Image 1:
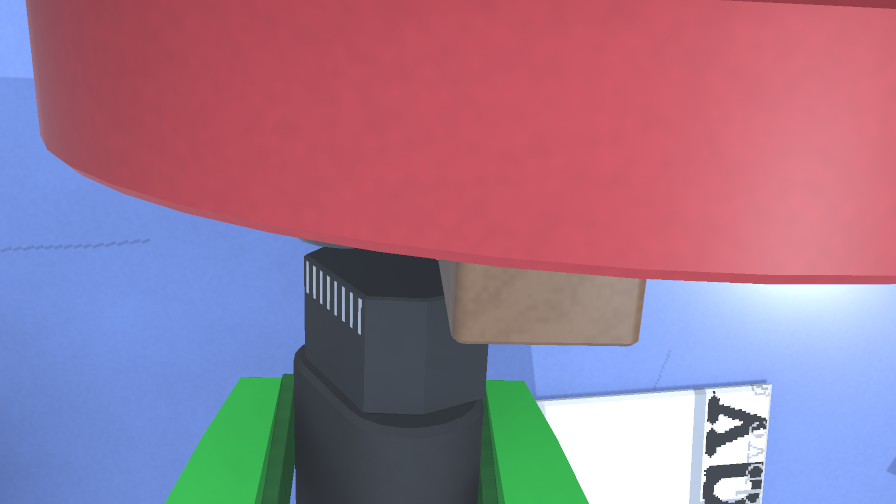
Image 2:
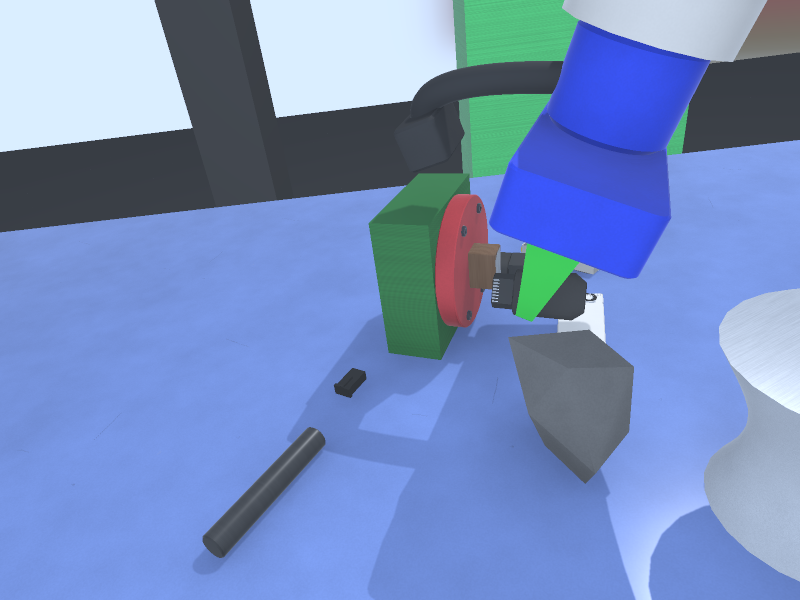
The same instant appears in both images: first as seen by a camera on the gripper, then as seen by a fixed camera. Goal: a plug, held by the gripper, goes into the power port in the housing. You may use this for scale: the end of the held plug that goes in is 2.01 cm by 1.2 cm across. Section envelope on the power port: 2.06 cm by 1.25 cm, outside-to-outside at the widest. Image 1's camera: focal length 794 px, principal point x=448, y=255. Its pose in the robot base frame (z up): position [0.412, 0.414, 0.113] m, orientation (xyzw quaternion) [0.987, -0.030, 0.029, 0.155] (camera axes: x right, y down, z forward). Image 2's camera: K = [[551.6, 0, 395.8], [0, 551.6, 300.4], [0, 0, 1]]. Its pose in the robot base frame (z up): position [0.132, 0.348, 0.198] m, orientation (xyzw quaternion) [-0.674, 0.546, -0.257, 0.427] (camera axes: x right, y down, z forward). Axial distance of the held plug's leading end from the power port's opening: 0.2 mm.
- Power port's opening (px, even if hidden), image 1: x=524, y=295
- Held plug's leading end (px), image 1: x=386, y=265
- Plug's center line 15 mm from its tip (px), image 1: x=383, y=397
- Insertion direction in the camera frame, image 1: [0.05, -0.95, -0.30]
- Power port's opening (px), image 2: x=498, y=267
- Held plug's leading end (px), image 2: x=494, y=290
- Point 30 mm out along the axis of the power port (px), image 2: x=550, y=270
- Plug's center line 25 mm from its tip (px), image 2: x=538, y=293
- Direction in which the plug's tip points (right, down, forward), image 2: [-0.93, -0.09, 0.37]
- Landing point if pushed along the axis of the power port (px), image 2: x=493, y=290
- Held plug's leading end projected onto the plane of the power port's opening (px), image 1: x=386, y=264

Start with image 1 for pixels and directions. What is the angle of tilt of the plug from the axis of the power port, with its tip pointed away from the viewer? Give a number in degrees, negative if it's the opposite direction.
0

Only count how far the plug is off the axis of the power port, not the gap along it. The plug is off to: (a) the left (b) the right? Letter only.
a

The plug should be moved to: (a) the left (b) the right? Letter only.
b

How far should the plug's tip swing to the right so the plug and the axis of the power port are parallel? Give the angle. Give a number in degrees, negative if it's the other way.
0

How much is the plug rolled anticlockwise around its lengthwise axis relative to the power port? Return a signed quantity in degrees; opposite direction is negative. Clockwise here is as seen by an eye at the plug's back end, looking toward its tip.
-29

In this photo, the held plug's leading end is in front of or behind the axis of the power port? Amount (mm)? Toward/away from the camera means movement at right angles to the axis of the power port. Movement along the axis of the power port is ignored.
Behind, 7 mm

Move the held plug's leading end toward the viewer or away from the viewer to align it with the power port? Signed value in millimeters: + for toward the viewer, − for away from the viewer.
7

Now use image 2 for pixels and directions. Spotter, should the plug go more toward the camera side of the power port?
No
